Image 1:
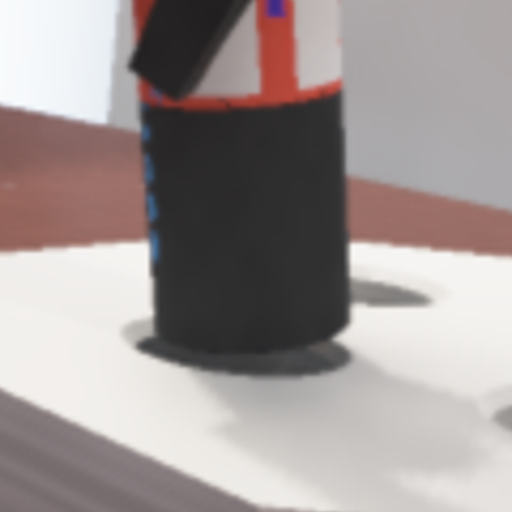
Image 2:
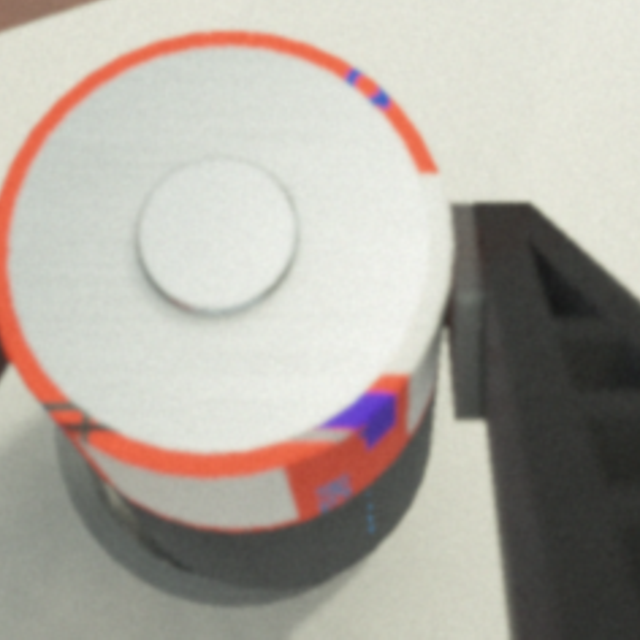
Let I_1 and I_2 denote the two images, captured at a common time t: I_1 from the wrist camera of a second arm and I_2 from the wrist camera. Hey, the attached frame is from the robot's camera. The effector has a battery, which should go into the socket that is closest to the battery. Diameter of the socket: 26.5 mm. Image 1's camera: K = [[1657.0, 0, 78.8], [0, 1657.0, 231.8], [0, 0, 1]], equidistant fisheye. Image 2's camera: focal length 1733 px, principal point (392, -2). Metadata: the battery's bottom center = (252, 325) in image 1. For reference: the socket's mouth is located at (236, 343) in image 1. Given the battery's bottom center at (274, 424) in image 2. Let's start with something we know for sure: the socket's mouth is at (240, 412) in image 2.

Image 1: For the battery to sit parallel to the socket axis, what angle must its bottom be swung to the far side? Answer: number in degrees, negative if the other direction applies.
-3

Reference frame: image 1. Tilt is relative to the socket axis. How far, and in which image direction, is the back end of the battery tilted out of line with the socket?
9° to the left

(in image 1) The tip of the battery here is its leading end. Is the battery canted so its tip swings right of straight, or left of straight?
Right

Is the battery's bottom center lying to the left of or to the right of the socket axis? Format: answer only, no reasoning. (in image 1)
Right

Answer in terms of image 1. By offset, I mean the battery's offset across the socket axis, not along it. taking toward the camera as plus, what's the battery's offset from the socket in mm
-2 mm

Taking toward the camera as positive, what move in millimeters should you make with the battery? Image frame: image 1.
2 mm
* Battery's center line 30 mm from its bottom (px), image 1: (240, 99)
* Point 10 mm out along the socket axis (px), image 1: (244, 268)
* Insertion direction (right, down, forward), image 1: [-0.08, 0.98, 0.20]
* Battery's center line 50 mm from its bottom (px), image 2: (219, 238)
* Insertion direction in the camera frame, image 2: [-0.10, 0.31, 0.95]
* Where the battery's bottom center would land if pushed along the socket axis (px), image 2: (273, 426)
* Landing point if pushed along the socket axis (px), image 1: (251, 340)
